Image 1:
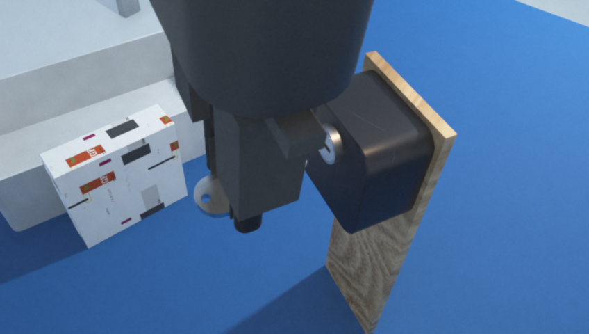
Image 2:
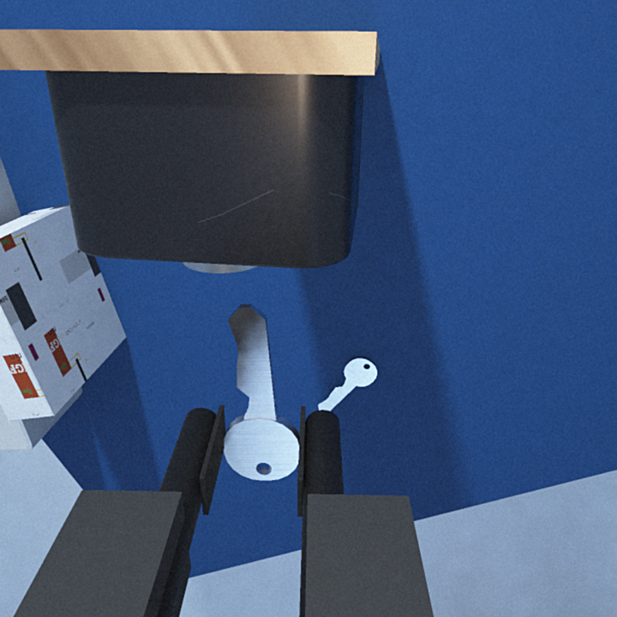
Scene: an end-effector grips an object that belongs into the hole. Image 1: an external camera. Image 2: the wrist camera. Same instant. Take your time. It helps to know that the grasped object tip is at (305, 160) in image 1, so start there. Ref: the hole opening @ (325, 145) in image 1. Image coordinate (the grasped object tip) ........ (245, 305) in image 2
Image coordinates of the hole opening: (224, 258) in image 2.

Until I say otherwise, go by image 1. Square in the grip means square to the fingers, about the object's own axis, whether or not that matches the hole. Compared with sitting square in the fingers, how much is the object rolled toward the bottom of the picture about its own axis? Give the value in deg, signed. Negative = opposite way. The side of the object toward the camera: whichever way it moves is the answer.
-3
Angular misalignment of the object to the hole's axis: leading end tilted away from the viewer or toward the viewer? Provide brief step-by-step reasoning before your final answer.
If it were straight, the object would be seen about 69° from end-on
It's seen about 67° from end-on
Its back end leans 69 - 67 = 2° toward the viewer, so its leading end points away from the viewer
So: away
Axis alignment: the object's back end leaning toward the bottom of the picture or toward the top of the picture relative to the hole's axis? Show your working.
Leading end at (305, 160)
30 mm back along its center line: (239, 186)
If it were straight, that would be at (237, 182)
The difference has a component of 4.2 px toward the bottom of the picture
At about 2.56 px/mm, that's 4.2 / 2.56 = 1.6 mm
Its back end leans asin(1.6 / 30) = 3° that way, so its leading end points toward the top of the picture
So: down
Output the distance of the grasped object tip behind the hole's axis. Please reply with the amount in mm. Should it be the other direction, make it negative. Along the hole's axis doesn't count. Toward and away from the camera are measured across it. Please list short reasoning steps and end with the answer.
Image 1: leading end at (305, 160), hole at (325, 145)
Image 2: leading end at (245, 305), hole at (224, 258)
Let g be the gap along the axis, d the offset away from image 1's camera, and s the offset downward in image 1
s ≈ 3.5 mm
In image 1 it looks 9.5 mm out along the axis: 0.92 g + 0.4 d = 9.5
In image 2 it looks 10.6 mm out along the axis: 0.94 g - 0.31 d - 0.13 s = 10.6
Solving: g = 11.1 mm, d = -1.9 mm
So: -1.9
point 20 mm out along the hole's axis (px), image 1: (282, 158)
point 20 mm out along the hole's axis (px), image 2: (229, 342)
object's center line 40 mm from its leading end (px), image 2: (263, 451)
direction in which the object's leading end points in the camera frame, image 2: [-0.06, -0.91, -0.42]
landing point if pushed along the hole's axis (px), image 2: (243, 257)
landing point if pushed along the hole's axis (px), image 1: (329, 152)
